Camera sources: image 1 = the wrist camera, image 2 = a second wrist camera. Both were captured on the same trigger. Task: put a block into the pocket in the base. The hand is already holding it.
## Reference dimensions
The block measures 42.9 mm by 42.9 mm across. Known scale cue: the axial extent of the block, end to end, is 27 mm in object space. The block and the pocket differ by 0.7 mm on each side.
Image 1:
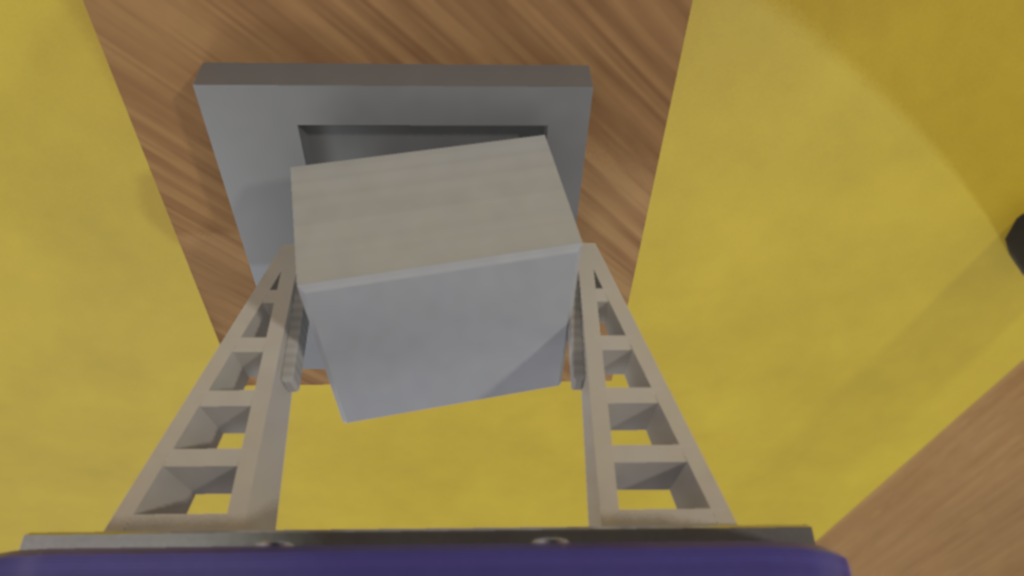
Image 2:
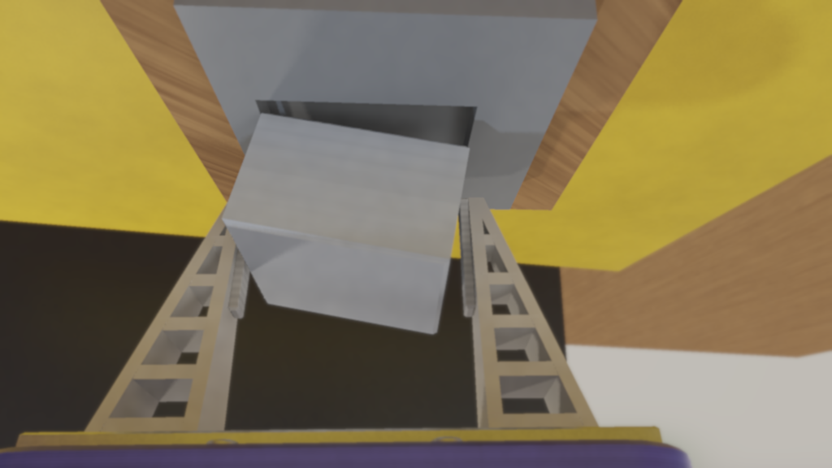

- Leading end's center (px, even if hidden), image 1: [428, 231]
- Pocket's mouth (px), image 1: [429, 218]
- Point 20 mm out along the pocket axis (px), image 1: [425, 292]
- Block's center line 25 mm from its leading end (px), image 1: [449, 338]
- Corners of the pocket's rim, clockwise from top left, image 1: [297, 124], [547, 125], [534, 293], [332, 295]
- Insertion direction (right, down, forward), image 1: [-0.04, -0.73, 0.68]
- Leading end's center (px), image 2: [369, 182]
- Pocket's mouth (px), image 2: [370, 155]
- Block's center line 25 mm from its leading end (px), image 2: [344, 280]
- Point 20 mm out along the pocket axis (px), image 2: [367, 235]
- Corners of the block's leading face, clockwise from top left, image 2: [267, 113], [465, 146], [449, 237], [297, 210]
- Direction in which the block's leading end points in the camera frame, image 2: [0.18, -0.87, 0.45]
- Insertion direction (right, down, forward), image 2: [0.01, -0.94, 0.35]
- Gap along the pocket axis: 5.9 mm
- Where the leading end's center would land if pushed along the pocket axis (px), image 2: [370, 159]
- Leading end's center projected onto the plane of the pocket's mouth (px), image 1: [429, 210]

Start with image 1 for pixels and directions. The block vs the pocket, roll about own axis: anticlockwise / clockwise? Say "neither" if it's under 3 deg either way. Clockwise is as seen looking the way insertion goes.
neither

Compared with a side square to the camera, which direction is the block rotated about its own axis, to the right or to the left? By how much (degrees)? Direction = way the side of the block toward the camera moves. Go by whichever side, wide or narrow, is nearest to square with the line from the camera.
Right, 3.6 deg

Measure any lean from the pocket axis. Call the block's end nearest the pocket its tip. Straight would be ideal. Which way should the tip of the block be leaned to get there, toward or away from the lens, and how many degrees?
Away from the lens, 5.2°

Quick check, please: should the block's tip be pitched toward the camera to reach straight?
No

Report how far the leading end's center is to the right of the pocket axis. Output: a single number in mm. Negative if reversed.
-0.2

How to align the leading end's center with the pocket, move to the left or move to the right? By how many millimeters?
Right, 0.2 mm

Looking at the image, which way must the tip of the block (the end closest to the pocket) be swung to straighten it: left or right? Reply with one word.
right

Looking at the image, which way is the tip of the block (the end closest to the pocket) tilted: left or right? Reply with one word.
left

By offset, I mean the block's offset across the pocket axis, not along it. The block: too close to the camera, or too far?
Too close
